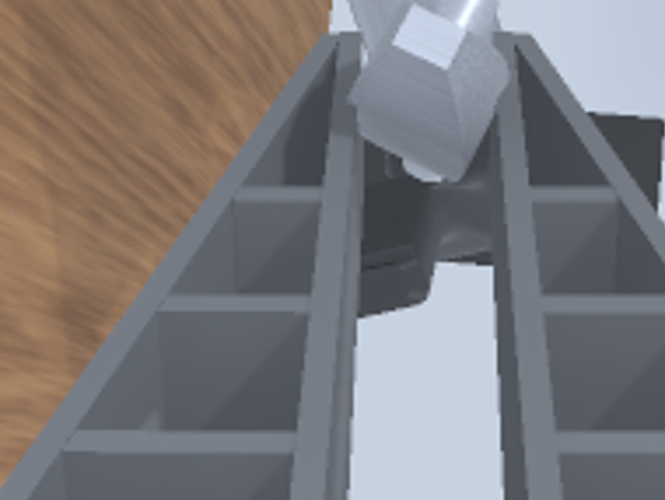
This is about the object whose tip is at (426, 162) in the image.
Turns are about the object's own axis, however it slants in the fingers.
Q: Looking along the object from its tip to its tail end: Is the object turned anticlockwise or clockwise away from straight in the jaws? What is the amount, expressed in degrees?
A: 27° anticlockwise
